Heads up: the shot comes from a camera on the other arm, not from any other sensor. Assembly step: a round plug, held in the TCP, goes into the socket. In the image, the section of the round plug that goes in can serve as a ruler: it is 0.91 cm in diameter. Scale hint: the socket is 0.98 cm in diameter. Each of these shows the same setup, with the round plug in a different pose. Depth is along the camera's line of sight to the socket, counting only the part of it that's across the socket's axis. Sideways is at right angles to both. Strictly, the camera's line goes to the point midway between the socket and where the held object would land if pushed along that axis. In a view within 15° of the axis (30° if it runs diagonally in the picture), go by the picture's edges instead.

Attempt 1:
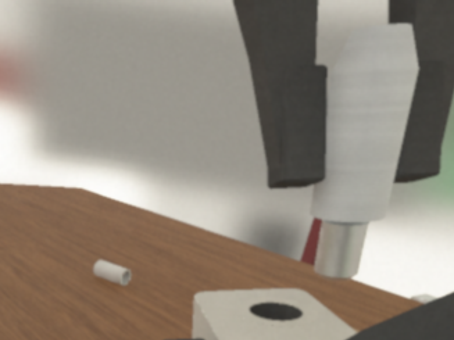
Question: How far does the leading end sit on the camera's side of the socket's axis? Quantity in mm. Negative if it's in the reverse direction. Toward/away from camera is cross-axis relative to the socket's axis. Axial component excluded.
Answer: -25.5
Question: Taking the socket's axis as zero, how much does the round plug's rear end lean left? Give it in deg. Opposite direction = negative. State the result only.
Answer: 0
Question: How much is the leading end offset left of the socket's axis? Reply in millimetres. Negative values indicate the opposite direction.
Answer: -10.2

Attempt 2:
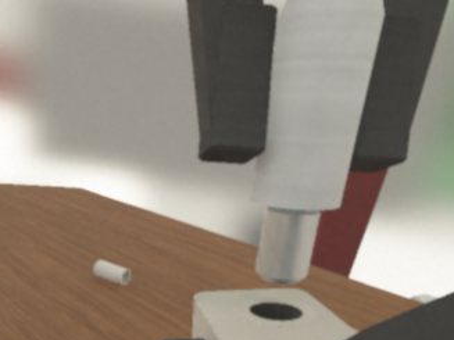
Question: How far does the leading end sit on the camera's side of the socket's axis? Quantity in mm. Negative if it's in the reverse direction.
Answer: -0.2
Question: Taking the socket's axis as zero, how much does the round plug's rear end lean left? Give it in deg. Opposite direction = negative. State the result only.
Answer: -3
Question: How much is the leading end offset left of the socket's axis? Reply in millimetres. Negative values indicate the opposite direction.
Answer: +0.1

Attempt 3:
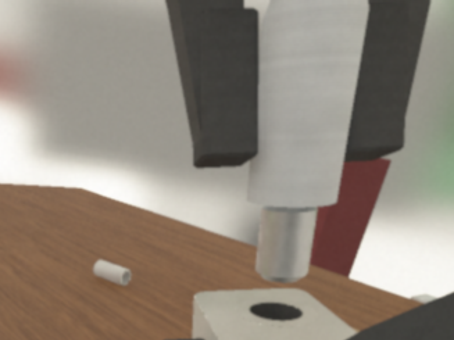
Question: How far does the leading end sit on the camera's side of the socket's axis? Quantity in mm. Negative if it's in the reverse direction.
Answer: 0.0
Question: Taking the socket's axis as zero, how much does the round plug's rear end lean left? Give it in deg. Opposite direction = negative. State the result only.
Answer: 0
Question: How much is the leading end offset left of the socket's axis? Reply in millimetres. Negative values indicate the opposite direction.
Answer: 0.0

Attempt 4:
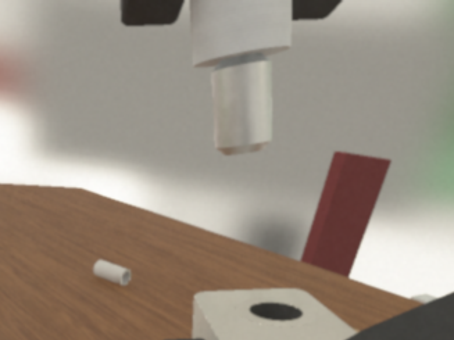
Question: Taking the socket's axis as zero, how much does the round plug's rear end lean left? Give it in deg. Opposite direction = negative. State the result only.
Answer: +6
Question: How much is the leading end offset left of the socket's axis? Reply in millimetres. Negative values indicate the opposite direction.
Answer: +8.3
